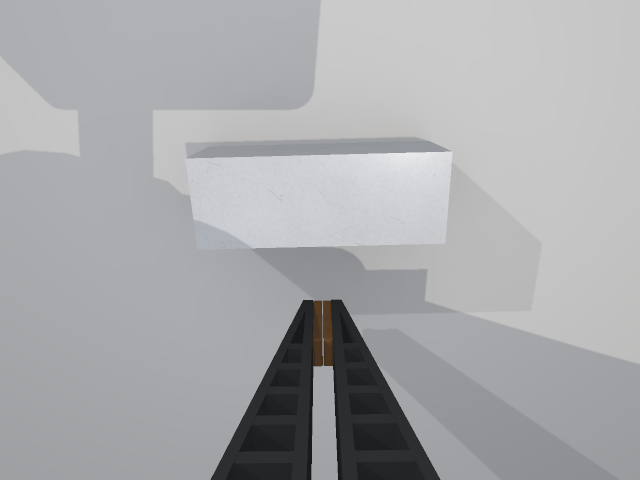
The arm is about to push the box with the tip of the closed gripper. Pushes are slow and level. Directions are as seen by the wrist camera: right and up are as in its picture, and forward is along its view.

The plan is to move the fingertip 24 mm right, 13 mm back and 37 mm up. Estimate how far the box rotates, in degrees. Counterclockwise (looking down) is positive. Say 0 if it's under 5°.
29

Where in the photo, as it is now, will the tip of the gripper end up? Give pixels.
(415, 181)

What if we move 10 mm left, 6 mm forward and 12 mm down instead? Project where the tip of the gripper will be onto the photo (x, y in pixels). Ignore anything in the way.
(290, 348)
